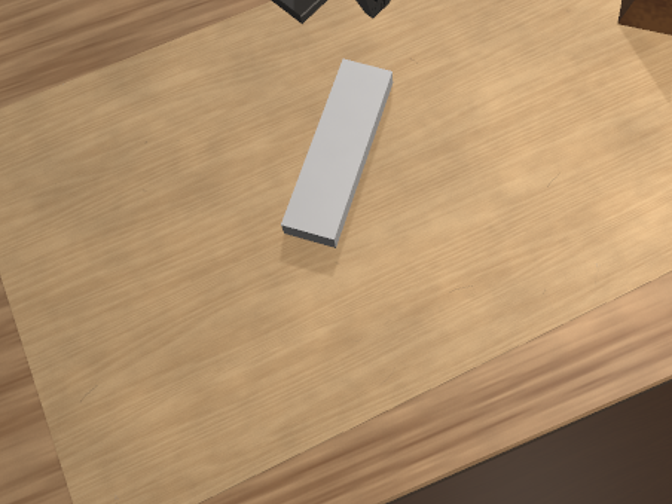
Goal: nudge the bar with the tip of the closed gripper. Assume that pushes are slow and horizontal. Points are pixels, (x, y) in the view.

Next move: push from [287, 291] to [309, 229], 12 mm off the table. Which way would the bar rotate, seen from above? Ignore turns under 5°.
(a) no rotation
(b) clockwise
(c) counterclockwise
a
